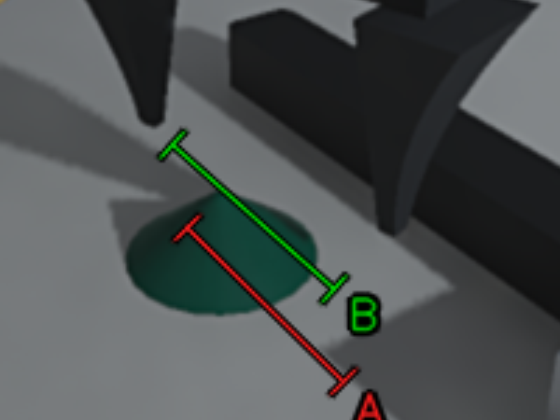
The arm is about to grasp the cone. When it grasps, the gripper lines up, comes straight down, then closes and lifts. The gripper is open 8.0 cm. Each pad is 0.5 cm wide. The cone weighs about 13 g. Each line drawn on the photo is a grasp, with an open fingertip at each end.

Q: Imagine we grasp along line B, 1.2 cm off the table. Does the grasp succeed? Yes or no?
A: No
